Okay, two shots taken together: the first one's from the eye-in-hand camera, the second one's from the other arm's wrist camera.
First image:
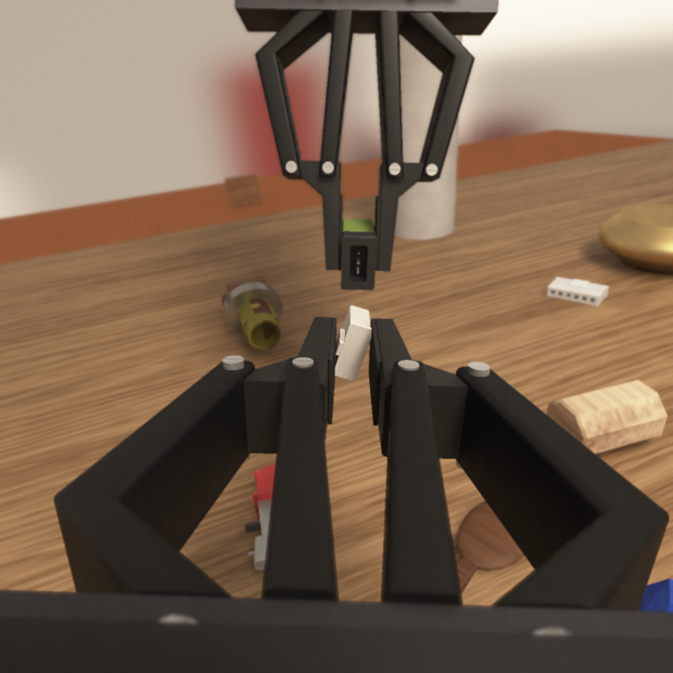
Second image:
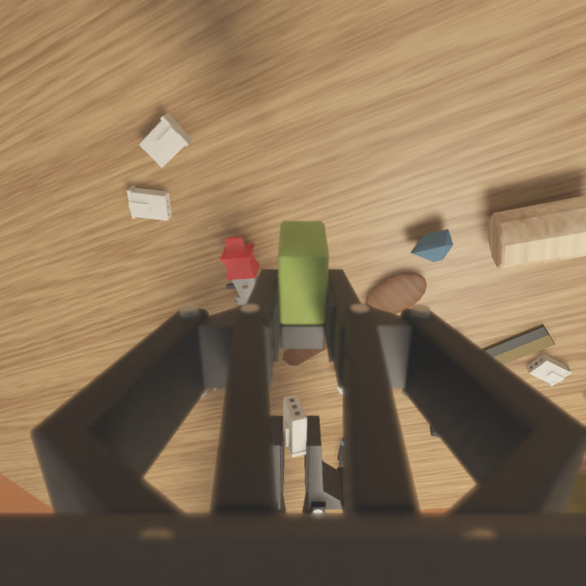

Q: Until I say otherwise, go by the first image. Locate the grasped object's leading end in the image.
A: (352, 328)

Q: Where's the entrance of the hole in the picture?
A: (358, 264)

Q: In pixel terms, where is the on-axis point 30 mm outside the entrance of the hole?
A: (359, 288)

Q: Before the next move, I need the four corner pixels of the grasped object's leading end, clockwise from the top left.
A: (350, 304), (369, 310), (354, 352), (336, 346)

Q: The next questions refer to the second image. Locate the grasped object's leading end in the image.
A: (294, 406)

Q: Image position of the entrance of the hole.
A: (301, 327)

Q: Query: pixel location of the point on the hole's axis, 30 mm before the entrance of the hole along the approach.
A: (301, 386)

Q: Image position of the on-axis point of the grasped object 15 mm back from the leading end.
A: (294, 431)

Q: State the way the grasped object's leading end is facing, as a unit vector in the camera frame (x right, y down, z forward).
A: [0.00, -0.88, -0.48]

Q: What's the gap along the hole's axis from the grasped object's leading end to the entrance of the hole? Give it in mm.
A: 50 mm

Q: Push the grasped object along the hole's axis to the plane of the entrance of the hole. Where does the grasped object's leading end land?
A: (294, 315)

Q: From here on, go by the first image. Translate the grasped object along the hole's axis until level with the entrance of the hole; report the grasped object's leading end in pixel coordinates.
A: (351, 280)

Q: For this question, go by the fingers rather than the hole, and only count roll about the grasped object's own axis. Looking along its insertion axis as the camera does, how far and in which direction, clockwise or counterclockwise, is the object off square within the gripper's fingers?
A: It's 17° clockwise off square in the fingers.

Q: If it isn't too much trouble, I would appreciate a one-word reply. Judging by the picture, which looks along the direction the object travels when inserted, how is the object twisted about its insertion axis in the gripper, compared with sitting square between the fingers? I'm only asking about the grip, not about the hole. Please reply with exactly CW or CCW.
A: CW

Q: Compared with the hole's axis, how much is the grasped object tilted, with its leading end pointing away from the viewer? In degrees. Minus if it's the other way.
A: +5

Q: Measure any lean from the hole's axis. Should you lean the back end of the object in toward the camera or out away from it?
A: away

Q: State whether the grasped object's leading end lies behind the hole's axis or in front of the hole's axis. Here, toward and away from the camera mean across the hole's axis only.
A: Behind

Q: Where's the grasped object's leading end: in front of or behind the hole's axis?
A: Behind

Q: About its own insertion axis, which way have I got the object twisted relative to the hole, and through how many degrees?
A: Clockwise, through 17 degrees.
